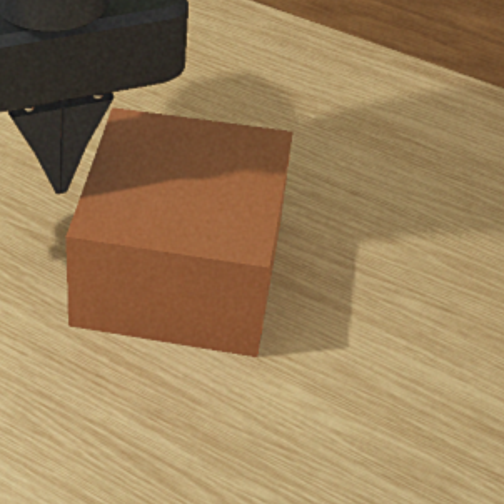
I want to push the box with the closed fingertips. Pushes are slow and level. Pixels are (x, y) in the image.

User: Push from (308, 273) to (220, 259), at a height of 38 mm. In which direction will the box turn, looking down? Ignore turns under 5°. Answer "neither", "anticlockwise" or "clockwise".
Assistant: clockwise
